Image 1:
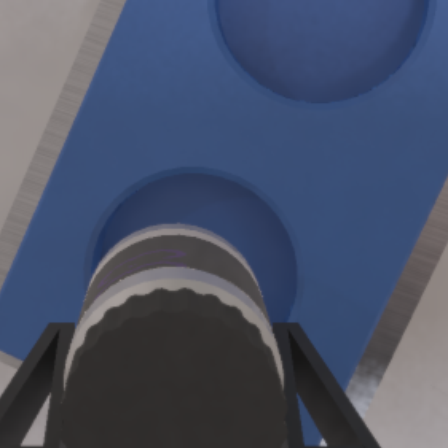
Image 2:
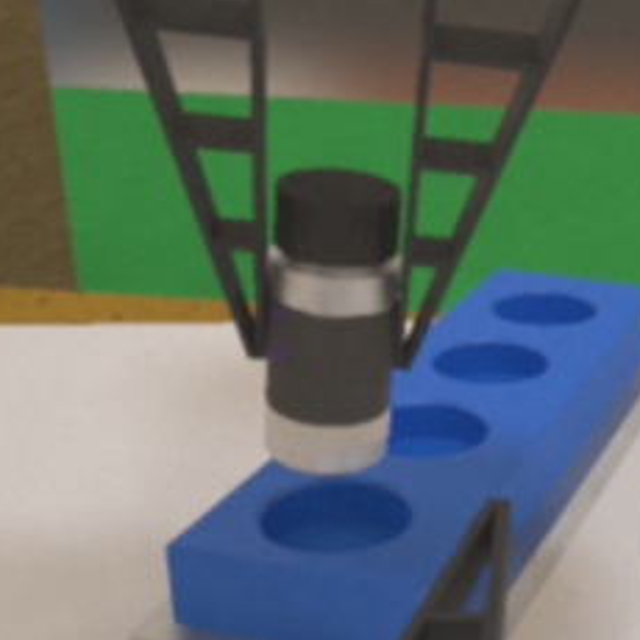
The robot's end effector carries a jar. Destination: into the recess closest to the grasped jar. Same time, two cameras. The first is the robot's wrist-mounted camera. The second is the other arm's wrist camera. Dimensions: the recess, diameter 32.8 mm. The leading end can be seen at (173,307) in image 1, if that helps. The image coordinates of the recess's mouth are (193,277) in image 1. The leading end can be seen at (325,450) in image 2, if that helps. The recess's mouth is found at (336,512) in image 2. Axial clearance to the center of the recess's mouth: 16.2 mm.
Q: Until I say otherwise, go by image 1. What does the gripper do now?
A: Tilt the jar's tail end 5.7° left and 3.1° toward the top of the picture, pivoting on its leading end. Then guide it straight in.
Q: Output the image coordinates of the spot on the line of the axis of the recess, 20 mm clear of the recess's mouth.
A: (181,295)
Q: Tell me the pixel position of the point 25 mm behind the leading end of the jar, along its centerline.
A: (173,347)
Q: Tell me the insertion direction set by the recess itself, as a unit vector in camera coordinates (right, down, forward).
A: [0.10, -0.11, 0.99]
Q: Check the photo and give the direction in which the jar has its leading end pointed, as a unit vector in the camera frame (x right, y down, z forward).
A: [0.00, -0.16, 0.99]
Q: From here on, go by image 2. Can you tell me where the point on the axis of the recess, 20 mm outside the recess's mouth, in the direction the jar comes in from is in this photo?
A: (331,430)
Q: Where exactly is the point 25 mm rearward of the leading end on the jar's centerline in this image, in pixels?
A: (331,343)
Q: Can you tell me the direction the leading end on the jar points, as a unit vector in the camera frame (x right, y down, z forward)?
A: [-0.14, 0.88, 0.45]
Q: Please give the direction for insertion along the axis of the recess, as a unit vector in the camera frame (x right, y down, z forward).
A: [-0.03, 0.91, 0.42]
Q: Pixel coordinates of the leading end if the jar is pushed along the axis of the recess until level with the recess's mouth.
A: (329,518)
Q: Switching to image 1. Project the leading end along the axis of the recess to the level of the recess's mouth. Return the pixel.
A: (184,291)
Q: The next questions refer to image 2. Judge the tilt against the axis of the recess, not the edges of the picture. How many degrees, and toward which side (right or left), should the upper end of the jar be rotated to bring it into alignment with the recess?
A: 5.5° to the left
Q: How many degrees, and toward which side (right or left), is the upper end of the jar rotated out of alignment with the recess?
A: 5.5° to the right
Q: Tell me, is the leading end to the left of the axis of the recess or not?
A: Yes
